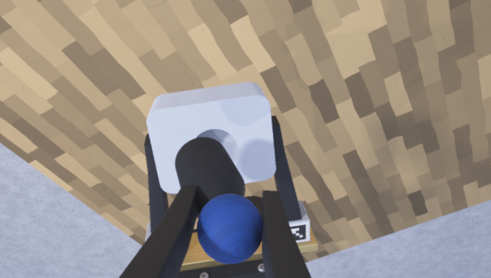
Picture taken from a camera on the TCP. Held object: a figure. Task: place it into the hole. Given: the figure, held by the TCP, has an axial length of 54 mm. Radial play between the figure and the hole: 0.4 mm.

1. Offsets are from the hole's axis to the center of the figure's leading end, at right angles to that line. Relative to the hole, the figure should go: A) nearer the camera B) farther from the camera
B
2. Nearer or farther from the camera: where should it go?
farther
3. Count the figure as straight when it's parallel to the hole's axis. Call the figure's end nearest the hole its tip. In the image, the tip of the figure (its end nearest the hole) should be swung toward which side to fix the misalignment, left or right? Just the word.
right
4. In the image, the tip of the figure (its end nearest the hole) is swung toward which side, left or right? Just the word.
left
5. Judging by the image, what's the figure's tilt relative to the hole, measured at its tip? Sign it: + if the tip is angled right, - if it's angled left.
-11°
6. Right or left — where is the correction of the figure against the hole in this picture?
Right
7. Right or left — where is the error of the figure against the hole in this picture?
Left
